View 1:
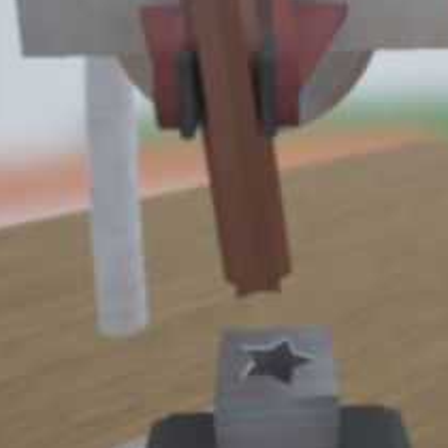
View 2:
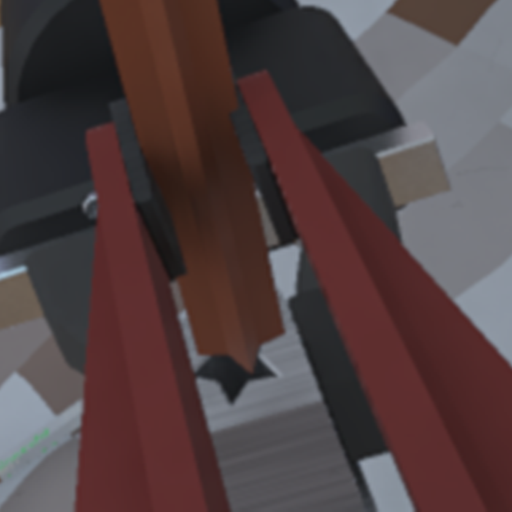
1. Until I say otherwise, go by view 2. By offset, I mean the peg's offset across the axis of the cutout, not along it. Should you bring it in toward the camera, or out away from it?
Out away from it

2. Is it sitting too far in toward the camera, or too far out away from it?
Too far in toward the camera

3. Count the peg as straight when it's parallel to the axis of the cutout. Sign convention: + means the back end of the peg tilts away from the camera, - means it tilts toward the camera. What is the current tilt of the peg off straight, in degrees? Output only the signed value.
-4

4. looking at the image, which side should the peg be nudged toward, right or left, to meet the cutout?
left

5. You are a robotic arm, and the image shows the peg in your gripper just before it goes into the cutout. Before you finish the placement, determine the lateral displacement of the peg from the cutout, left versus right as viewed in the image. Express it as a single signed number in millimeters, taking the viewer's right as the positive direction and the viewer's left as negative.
+2 mm

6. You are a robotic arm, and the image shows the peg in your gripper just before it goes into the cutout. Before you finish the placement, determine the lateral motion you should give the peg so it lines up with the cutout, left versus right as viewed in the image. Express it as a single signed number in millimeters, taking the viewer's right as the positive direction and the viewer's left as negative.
-2 mm

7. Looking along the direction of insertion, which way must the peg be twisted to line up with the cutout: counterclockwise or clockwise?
clockwise

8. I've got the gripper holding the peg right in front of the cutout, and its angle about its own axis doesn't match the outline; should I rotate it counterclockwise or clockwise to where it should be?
Rotate it 20° clockwise.

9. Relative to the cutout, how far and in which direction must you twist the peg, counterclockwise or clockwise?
Twist it 20° clockwise.

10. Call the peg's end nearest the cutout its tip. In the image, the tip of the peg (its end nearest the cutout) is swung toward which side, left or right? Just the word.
left

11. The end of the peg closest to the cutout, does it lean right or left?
It leans left.

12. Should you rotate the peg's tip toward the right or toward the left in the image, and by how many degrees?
Toward the right, 6°
